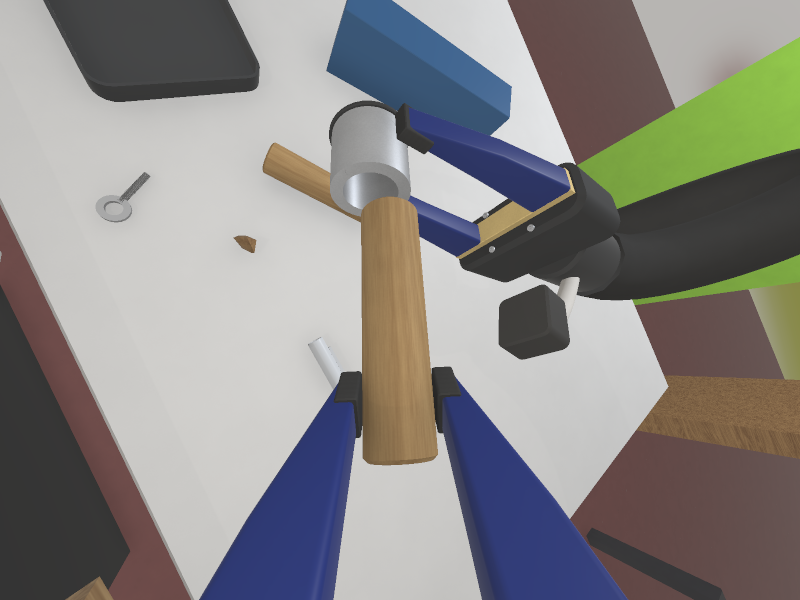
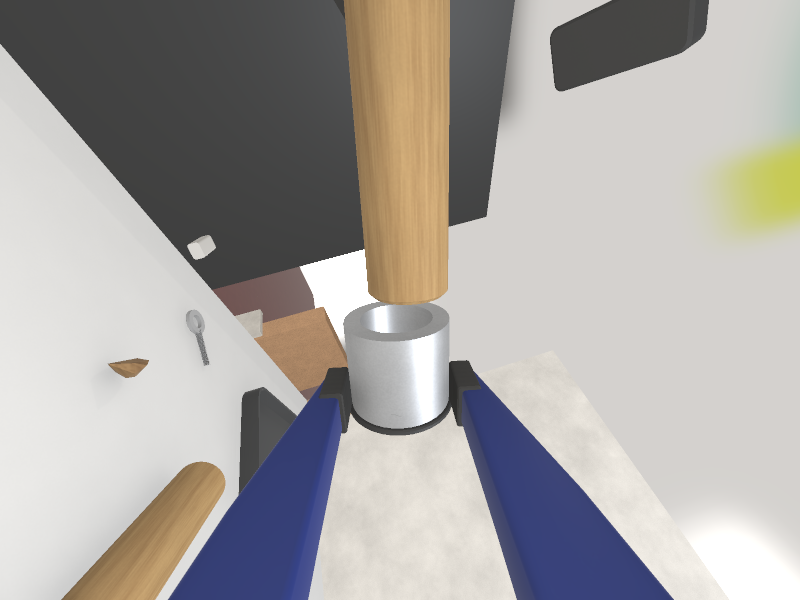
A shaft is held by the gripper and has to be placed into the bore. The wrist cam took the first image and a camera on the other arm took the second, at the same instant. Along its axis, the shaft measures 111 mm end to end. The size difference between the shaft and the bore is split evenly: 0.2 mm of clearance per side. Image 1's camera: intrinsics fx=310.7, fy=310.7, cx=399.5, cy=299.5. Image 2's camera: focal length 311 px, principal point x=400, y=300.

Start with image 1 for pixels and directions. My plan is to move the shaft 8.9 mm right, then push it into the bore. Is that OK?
Not yet. That move goes the wrong way. Move the shaft 8.9 mm left. Then slide it straight in.
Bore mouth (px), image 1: x=370, y=193
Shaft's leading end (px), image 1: x=389, y=213
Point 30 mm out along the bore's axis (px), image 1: x=371, y=243
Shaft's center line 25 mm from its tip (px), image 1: x=391, y=257
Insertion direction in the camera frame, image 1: [-0.05, -0.93, 0.36]
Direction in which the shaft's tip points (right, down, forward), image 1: [-0.05, -0.93, 0.36]
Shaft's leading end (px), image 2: x=407, y=292
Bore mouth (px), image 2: x=396, y=317
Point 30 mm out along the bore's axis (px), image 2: x=392, y=239
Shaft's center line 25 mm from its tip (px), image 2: x=405, y=220
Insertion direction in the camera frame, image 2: [0.04, 0.94, 0.34]
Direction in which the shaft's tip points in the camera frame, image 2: [0.04, 0.94, 0.34]
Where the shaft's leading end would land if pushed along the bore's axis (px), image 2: x=409, y=324
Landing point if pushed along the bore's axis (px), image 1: x=388, y=193
